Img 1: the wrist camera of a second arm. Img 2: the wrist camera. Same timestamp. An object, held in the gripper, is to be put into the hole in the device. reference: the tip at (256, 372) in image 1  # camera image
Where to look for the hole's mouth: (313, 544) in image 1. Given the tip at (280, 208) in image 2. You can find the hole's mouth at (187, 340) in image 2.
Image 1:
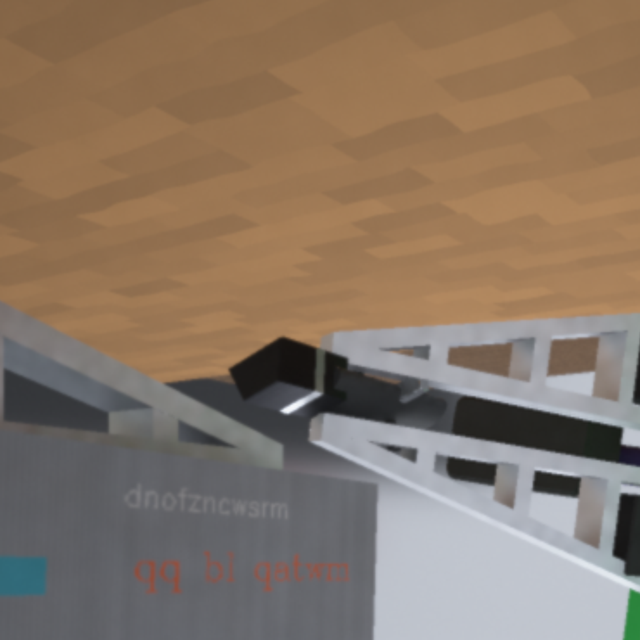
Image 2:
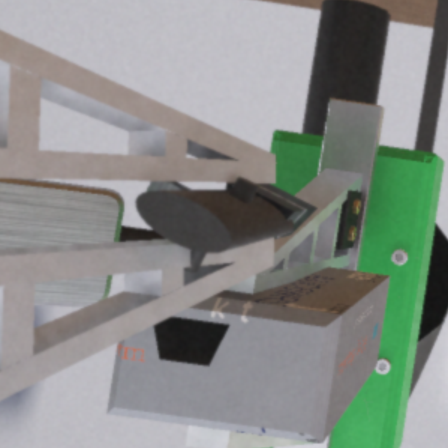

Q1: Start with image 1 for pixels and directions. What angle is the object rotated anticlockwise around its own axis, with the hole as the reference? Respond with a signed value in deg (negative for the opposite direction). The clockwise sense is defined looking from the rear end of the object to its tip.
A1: -18
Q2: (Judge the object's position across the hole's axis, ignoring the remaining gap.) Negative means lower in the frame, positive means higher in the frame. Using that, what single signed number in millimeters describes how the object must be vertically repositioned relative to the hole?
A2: -24 mm
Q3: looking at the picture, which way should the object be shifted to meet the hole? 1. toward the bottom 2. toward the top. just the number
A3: 1
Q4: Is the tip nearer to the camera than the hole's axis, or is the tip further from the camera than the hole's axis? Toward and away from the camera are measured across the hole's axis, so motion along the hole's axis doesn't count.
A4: further
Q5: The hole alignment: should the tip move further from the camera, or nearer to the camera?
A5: nearer
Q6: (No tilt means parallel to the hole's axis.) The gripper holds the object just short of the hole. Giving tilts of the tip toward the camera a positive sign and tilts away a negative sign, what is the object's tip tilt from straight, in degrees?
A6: -2°
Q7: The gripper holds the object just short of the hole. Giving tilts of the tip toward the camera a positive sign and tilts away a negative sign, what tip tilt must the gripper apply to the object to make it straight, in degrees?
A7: +2°
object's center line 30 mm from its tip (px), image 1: (389, 408)
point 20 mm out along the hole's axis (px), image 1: (402, 548)
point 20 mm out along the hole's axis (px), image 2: (132, 368)
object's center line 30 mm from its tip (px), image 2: (210, 218)
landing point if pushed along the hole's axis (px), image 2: (281, 208)
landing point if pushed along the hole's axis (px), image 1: (255, 371)
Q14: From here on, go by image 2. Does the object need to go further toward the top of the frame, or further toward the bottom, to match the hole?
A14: Further toward the bottom
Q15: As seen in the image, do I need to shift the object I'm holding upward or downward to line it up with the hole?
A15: downward
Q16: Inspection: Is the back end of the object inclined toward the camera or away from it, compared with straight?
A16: The back end is inclined 2° away from the camera.
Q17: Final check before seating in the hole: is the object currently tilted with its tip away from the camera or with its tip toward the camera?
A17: It is tilted with its tip 2° toward the camera.
